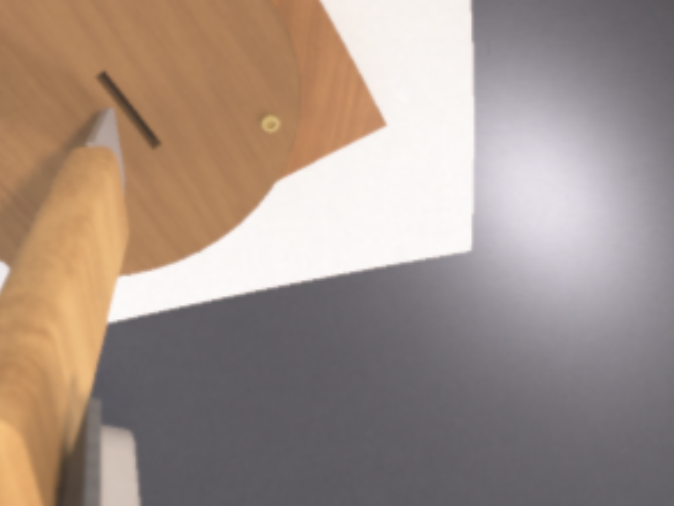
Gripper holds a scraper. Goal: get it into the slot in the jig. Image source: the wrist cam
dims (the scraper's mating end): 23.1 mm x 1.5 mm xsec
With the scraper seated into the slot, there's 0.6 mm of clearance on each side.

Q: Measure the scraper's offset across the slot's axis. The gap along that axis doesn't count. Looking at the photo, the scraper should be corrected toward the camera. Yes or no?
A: Yes
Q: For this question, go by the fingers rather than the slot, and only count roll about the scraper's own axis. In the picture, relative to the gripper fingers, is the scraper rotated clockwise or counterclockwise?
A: It's rotated counterclockwise.
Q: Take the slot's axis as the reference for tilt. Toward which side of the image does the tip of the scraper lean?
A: Right
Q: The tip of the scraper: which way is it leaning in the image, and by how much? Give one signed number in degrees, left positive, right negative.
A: -8°
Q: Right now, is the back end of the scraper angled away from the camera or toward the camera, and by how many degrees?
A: Toward the camera, 10 degrees
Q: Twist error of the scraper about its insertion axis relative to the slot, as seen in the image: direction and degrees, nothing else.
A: clockwise 26°
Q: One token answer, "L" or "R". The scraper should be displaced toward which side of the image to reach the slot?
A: R
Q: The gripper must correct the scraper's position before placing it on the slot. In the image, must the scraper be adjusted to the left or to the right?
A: To the right
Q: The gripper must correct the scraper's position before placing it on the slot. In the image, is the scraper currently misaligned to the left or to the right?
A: To the left
